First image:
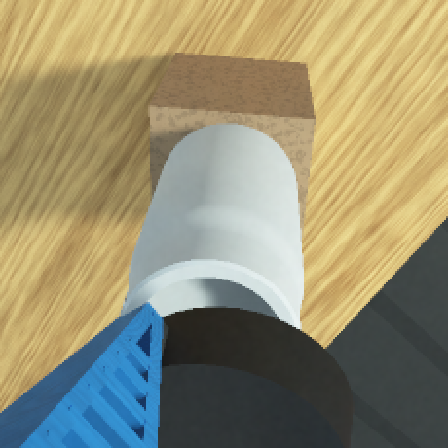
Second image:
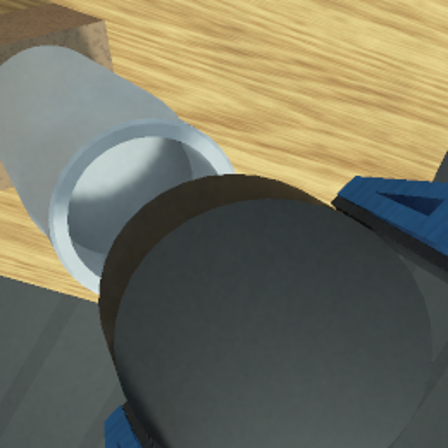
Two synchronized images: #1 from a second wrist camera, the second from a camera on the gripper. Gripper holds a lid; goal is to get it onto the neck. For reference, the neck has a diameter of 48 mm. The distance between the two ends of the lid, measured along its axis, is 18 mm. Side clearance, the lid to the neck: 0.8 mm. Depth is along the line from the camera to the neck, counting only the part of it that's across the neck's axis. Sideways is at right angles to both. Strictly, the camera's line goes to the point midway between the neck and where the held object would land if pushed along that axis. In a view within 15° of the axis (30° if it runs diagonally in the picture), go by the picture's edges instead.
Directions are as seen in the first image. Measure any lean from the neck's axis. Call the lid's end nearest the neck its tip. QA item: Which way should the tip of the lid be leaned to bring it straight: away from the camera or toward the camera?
The tip should be leaned 8° away from the camera.
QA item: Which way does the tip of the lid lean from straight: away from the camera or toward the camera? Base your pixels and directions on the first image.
The tip leans 8° toward the camera.
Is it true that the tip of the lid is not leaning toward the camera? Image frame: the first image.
No
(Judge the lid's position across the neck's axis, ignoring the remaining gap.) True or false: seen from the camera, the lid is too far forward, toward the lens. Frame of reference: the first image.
True
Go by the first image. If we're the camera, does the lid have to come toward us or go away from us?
away from us
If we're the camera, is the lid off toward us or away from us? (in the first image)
toward us
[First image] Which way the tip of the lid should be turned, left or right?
It should be turned to the left.
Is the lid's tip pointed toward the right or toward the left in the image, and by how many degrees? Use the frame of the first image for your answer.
Toward the right, 8°
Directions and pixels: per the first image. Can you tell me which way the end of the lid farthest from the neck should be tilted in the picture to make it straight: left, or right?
Right
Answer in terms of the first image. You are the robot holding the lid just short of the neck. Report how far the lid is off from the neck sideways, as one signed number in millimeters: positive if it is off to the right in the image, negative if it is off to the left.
+7.5 mm
